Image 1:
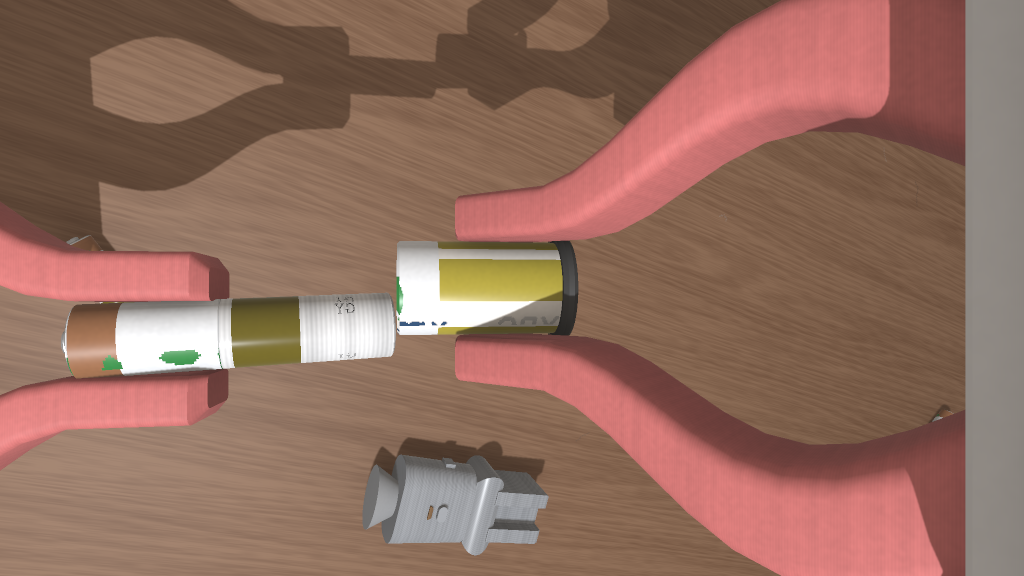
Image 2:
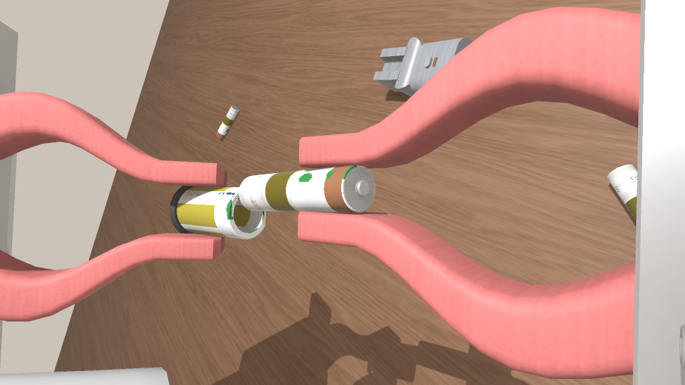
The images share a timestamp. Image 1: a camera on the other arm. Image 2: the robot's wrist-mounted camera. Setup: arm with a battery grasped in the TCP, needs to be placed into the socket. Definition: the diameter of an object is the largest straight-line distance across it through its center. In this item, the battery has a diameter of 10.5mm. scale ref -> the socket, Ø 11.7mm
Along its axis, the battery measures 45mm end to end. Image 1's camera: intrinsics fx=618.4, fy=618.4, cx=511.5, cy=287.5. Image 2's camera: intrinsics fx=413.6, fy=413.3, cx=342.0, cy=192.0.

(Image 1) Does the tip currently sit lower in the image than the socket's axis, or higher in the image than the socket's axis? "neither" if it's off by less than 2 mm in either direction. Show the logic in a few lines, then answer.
Tip at (391,324), socket at (397,288)
Gap along the axis ≈ 1.0 mm
Pushed straight in, it lands at (397,324)
Its miss has a component of 36.4 px toward the bottom of the picture
Scale that way ≈ 6.09 px/mm
Offset = 36.4 / 6.09 = 6.0 mm
Answer: Lower
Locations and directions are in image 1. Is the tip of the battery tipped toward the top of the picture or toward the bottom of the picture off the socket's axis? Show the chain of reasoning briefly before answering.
Tip at (391,324)
30 mm back along its center line: (187,335)
If it were straight, that would be at (195,326)
The difference has a component of 8.1 px toward the bottom of the picture
At about 6.59 px/mm, that's 8.1 / 6.59 = 1.2 mm
Its back end leans asin(1.2 / 30) = 2° that way, so its tip points toward the top of the picture
Answer: Up
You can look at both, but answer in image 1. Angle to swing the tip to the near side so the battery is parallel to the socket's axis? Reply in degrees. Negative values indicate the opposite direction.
+10
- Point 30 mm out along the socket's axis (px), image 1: (201,288)
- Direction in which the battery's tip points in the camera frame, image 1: [0.94, -0.04, 0.34]
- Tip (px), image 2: (254,193)
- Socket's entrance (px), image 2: (249,213)
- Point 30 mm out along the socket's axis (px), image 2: (328,219)
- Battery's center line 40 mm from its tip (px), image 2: (347,188)
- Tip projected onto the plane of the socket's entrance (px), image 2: (251,193)
